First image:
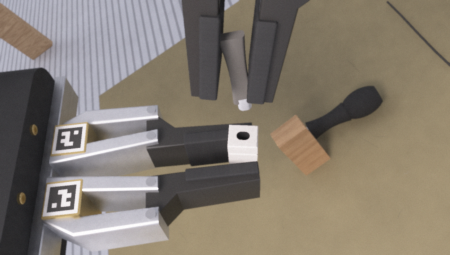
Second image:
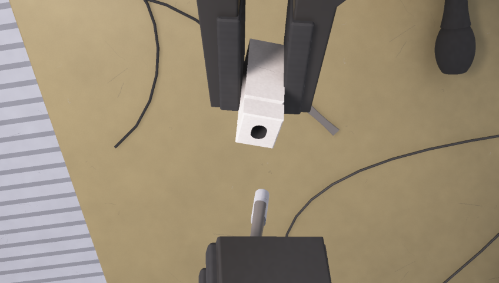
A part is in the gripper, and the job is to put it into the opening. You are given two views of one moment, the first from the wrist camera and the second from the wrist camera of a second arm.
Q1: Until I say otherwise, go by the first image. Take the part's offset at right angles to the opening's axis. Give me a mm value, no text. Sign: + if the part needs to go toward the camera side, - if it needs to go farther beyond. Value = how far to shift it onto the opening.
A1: 2.0
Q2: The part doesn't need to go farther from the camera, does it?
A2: No, it doesn't.
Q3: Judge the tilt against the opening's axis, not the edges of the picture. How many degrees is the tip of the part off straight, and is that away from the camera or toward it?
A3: 5°, away from the camera
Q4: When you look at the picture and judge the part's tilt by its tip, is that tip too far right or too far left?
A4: The tip is too far right.
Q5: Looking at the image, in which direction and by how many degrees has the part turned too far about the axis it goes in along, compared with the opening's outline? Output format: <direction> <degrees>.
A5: counterclockwise 10
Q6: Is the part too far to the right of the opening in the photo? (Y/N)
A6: Y
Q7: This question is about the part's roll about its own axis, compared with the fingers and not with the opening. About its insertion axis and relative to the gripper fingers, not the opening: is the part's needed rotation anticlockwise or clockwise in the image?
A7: clockwise
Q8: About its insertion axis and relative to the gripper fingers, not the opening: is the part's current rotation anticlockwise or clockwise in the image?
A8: anticlockwise
